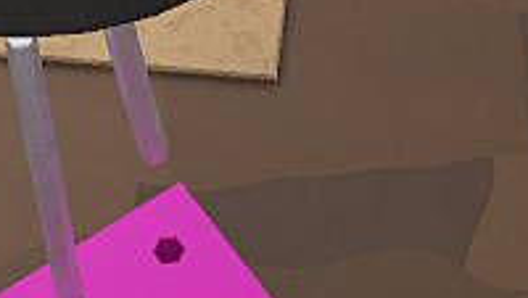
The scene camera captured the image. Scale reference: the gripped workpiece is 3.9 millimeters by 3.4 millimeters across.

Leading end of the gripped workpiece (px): (154, 152)
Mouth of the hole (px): (169, 250)
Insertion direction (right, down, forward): [-0.04, 0.43, 0.90]
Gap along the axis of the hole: 26.8 mm
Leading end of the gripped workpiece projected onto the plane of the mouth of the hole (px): (165, 241)

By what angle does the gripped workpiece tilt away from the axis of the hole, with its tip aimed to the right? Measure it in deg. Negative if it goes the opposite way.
3

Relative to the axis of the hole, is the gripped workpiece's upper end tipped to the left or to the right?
Left

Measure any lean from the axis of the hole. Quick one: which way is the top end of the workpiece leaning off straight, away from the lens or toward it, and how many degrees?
Toward the lens, 9°

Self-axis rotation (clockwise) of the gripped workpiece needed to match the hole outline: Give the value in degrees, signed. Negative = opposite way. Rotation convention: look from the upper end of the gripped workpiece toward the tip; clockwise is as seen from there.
14

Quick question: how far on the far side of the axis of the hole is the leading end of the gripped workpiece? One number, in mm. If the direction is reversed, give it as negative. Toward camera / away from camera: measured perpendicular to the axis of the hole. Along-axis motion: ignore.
1.5

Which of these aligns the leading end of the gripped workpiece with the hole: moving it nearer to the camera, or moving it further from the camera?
Nearer
